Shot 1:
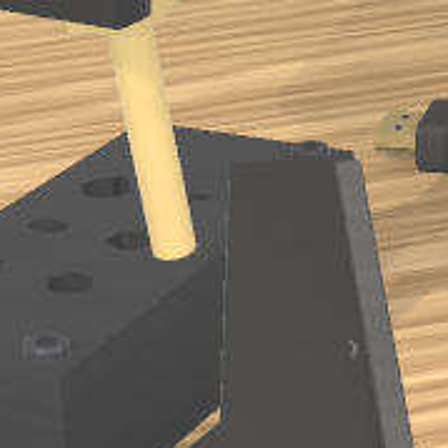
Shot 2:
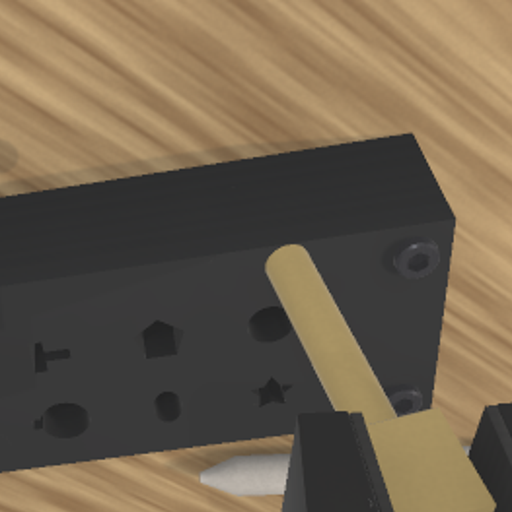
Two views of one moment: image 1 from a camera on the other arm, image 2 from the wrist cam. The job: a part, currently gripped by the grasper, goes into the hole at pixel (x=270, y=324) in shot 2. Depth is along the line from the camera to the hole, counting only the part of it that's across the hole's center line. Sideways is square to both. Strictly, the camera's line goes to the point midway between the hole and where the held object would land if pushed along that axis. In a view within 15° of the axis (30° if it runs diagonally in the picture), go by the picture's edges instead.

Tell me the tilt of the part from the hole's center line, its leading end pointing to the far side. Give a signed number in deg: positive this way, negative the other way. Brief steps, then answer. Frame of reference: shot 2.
If it were straight, the part would be seen about 38° from end-on
It's seen about 44° from end-on
Its rear end leans 44 - 38 = 6° to the far side, so its leading end points to the near side
So: -6

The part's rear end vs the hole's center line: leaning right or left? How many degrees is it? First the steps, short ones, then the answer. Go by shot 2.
Leading end at x=286, y=262
30 mm back along its center line: x=365, y=413
If it were straight, that would be at x=329, y=408
The difference has a component of 33.7 px right
At about 8.43 px/mm, that's 33.7 / 8.43 = 4.0 mm
Its rear end leans asin(4.0 / 30) = 8° that way, so its leading end points left
So: 8 deg right

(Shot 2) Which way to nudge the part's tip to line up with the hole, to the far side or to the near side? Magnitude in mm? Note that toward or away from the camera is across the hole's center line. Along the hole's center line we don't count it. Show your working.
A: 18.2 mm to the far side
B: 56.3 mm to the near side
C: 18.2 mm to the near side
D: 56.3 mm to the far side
Shot 2: leading end at x=286, y=262, hole at x=270, y=324
Shot 1: leading end at x=174, y=248, hole at x=70, y=283
Let g be the gap along the axis, d the offset away from shot 2's camera, and s the offset to the right in shot 2
s ≈ 4.7 mm
In shot 2 it looks -7.9 mm out along the axis: 0.65 g + 0.76 d - 0.02 s = -7.9
In shot 1 it looks 15.1 mm across the axis (right is positive): -0.93 d - 0.38 s = 15.1
Solving: g = 9.2 mm, d = -18.2 mm
So: A
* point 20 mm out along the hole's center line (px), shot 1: x=61, y=157
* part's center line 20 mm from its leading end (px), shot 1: x=148, y=123
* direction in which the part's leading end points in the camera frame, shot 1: [0.21, 0.86, 0.46]
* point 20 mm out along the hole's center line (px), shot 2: x=292, y=410
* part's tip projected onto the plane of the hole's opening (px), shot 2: x=275, y=225
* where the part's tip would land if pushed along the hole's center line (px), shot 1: x=177, y=307

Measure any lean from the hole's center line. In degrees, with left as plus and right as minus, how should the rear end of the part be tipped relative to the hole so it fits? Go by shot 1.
-8°

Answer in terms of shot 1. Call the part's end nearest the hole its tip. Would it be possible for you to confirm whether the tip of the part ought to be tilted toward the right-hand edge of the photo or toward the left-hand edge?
It ought to be tilted toward the left-hand edge.

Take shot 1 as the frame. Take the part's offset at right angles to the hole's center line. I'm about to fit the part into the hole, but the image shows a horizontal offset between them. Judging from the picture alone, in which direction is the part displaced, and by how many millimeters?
Right, 15.4 mm.

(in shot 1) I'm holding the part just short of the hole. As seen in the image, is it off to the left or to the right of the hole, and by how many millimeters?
To the right, 15.4 mm
